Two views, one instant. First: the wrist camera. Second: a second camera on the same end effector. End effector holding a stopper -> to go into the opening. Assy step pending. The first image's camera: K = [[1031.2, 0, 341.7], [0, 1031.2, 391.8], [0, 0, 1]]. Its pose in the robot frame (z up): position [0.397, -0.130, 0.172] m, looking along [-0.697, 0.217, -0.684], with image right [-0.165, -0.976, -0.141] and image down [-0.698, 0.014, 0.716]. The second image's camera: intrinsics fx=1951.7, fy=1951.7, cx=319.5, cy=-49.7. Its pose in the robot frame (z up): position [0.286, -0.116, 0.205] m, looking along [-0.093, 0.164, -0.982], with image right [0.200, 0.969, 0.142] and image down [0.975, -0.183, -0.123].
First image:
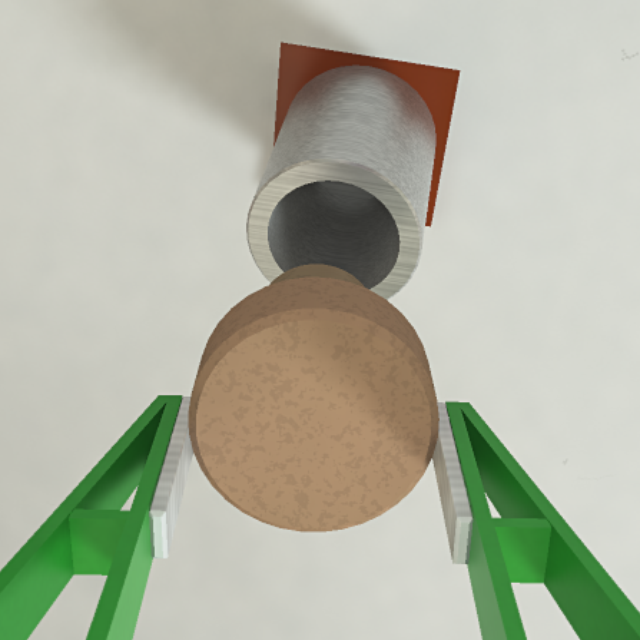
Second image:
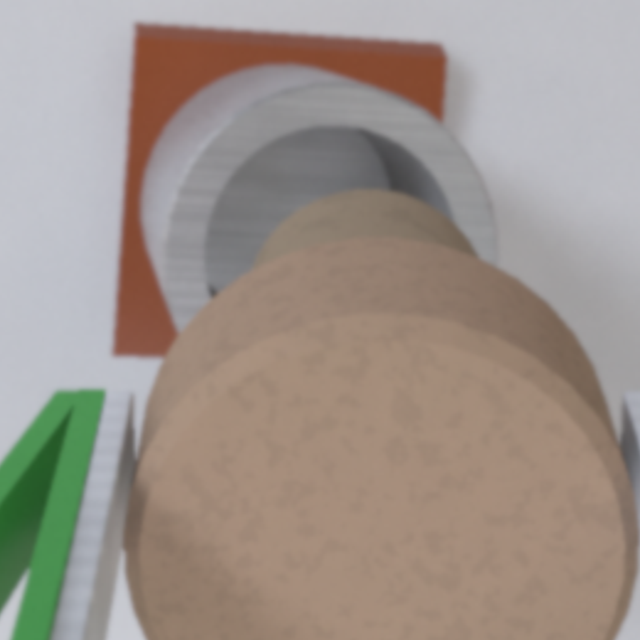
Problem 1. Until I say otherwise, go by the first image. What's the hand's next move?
Tilt the stopper's rear end 5° left and 16° to the far side, pivoting on its tip. Shift the stopper 1 mm left and 1 mm to the far side. Then slide it straight in.
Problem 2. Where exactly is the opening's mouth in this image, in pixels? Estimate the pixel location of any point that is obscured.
[333, 240]
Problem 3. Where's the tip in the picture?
[316, 322]
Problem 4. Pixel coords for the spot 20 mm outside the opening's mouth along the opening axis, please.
[314, 311]
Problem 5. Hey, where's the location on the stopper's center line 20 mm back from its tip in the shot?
[315, 378]
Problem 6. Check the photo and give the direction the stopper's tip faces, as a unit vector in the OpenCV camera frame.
[-0.01, -0.43, 0.91]
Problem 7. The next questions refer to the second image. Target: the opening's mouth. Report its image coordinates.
[332, 253]
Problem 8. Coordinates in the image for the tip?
[367, 302]
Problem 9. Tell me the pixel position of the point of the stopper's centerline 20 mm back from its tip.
[374, 435]
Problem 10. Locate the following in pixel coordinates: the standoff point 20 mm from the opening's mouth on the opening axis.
[369, 290]
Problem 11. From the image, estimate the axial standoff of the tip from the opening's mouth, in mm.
23
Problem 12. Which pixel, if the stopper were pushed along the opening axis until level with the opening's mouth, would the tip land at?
[324, 258]
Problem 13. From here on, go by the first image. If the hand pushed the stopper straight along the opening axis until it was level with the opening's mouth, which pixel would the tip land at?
[337, 238]
